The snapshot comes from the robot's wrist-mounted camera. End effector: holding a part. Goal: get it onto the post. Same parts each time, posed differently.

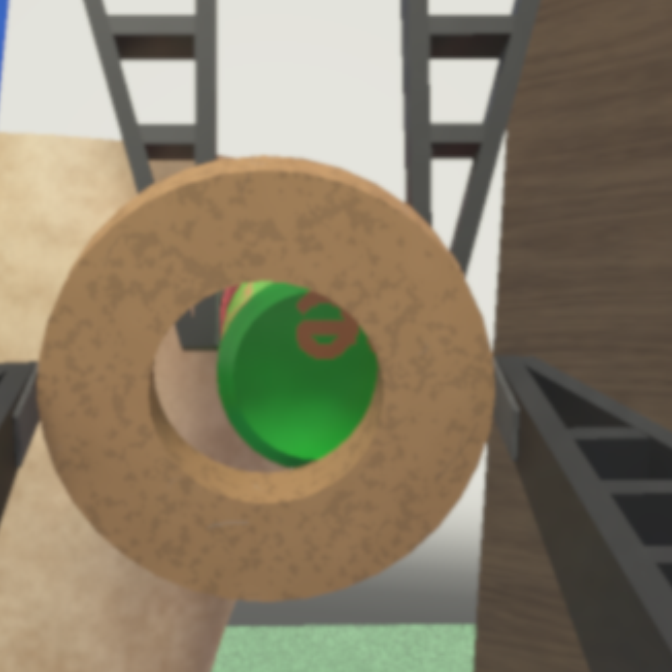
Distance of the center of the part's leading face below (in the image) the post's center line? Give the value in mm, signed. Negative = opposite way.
-1.8

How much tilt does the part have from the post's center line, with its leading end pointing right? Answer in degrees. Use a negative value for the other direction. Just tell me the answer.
0

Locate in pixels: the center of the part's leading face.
[266, 368]

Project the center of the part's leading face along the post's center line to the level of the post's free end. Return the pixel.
[265, 360]

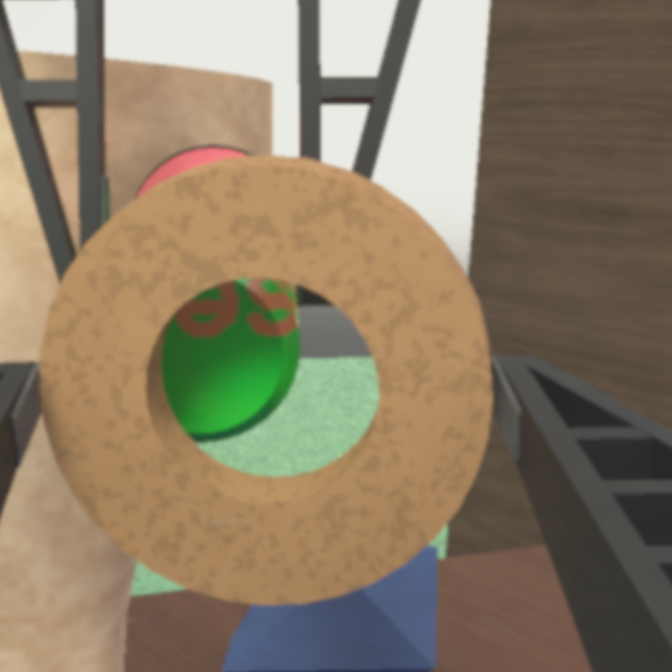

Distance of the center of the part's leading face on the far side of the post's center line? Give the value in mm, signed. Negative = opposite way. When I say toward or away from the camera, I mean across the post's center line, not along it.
-0.6

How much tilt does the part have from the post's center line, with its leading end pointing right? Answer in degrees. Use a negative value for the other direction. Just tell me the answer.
8

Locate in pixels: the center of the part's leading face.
[271, 370]

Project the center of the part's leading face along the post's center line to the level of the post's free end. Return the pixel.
[270, 352]

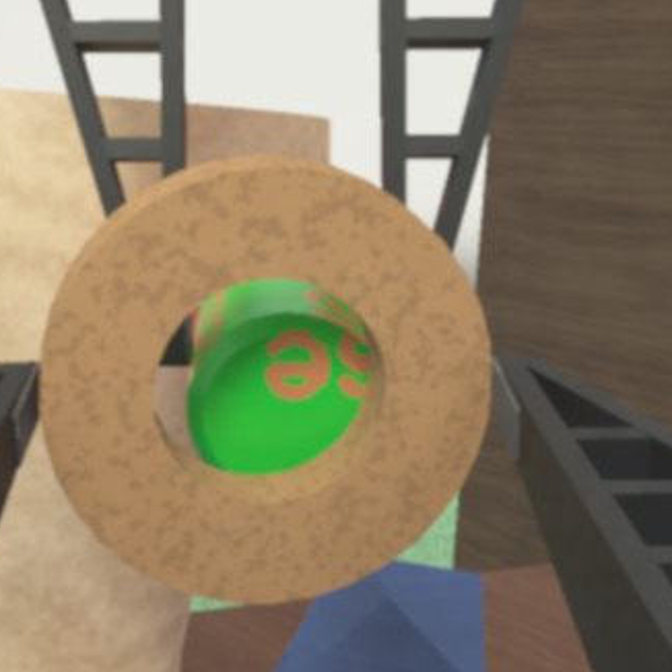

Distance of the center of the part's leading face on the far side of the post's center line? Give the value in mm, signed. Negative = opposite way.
-6.9

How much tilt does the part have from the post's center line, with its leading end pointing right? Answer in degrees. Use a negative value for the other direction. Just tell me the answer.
-8

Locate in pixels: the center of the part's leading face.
[260, 369]

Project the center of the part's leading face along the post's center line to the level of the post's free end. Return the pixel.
[260, 359]

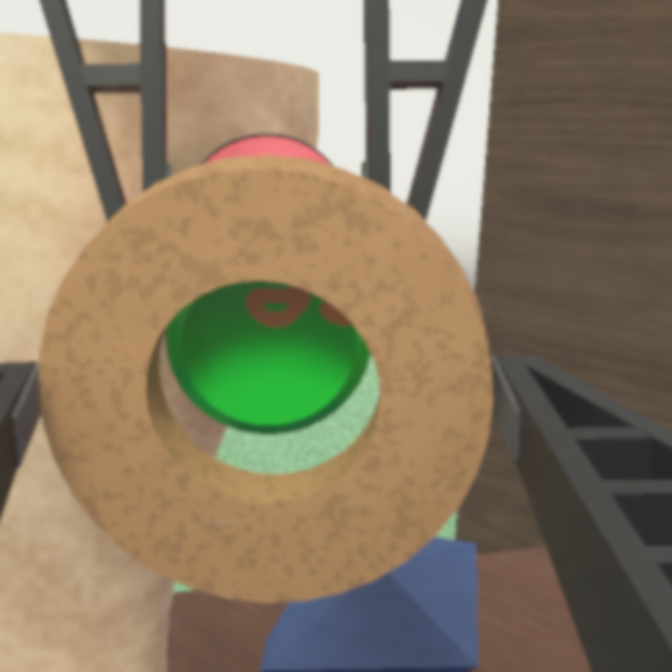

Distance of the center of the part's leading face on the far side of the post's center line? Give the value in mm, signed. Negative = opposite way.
2.1

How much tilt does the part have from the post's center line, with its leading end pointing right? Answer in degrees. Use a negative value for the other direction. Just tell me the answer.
6

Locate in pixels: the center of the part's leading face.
[269, 369]

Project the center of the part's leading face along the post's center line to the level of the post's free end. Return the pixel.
[269, 361]

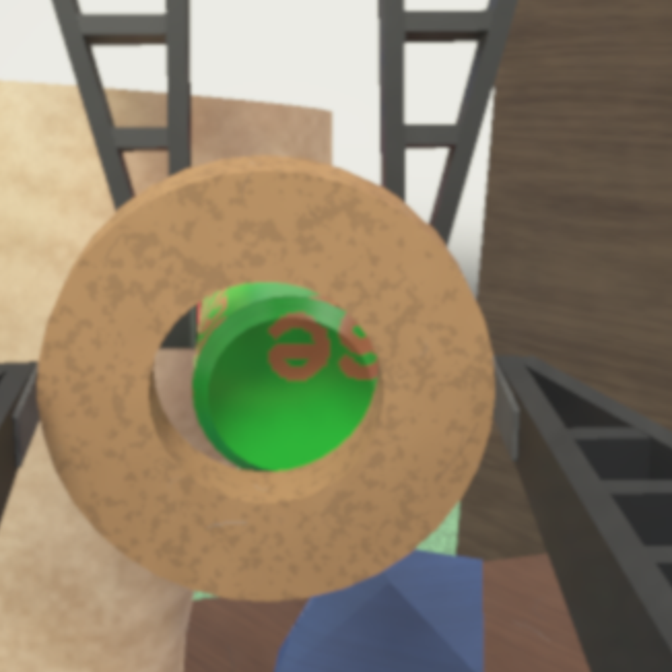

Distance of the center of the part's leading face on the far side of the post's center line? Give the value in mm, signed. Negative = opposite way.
-7.0

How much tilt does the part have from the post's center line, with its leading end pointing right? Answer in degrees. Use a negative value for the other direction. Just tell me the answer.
0

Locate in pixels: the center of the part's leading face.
[266, 368]

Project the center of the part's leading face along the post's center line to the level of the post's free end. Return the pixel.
[265, 340]

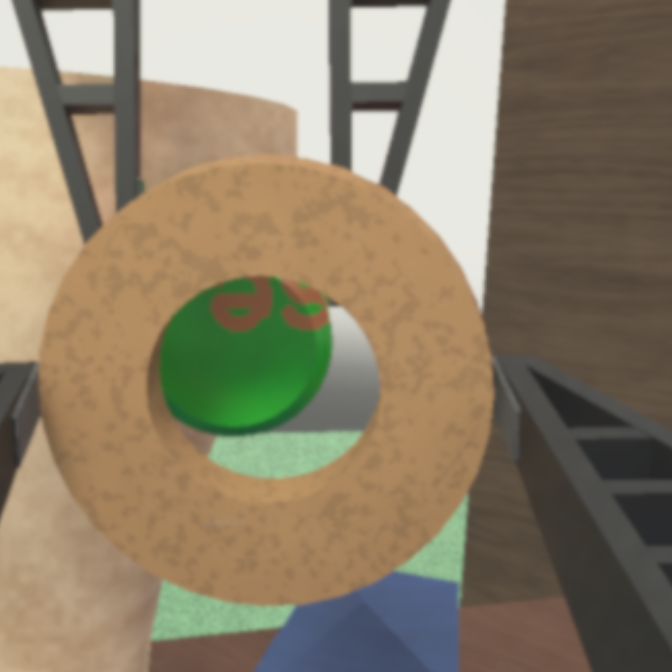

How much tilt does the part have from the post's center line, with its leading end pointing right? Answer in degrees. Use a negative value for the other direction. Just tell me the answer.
6

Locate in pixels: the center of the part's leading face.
[269, 371]

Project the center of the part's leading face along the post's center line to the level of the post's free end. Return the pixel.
[269, 348]

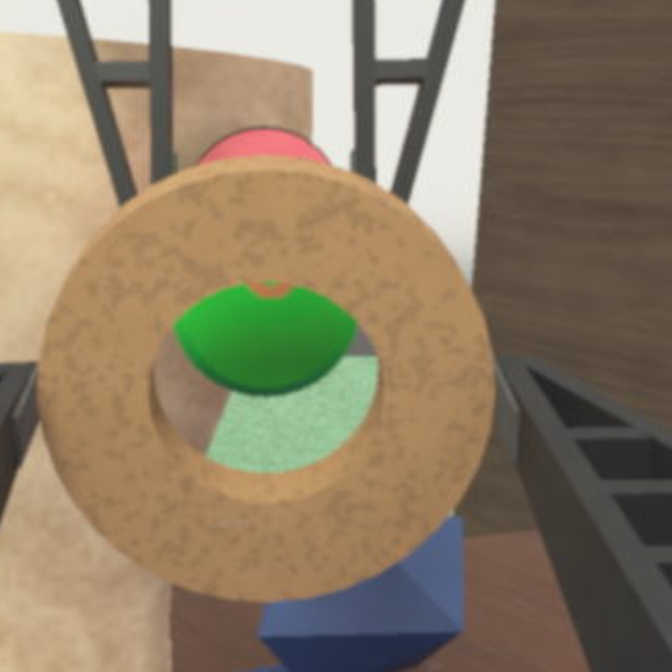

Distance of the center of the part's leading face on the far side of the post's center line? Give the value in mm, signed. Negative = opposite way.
0.0

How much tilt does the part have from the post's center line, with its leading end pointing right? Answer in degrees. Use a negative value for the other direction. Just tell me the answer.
0

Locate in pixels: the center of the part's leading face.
[266, 368]

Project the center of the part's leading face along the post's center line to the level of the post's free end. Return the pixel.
[265, 313]
